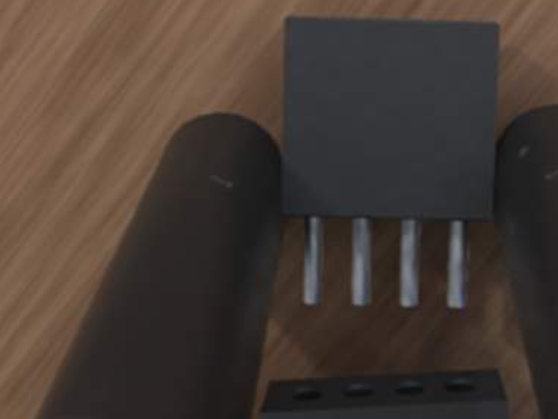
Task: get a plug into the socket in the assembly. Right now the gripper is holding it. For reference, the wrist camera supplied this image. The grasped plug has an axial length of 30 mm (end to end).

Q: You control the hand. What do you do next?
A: Tilt the plug's rear end 5° to the left, pivoting on its tip. Move the plug 0.5 mm to the left and 6.7 mm toward the viewer. Then guide it straight in.
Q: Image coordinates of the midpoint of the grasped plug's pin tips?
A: [384, 303]
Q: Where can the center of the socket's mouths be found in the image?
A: [383, 389]
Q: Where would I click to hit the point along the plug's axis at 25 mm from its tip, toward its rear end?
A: [390, 64]
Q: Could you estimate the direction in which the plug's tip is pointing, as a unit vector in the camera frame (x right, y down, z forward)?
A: [-0.03, 0.99, 0.11]
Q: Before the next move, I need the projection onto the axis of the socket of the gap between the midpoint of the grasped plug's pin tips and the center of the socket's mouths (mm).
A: 6.9 mm
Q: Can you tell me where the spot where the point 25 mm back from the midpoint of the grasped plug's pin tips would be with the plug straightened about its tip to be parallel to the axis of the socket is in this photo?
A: [371, 65]
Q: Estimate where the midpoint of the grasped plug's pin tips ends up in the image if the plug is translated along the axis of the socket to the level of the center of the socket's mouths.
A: [387, 365]
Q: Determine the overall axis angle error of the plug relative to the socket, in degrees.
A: 5°
